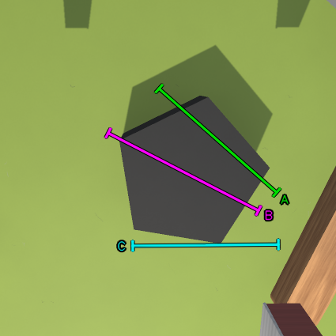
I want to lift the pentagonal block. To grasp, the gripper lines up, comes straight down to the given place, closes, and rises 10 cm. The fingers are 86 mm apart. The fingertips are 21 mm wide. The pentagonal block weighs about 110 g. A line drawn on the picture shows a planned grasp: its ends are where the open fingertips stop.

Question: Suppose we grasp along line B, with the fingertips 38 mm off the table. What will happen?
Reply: The fingers miss it, and close on air.
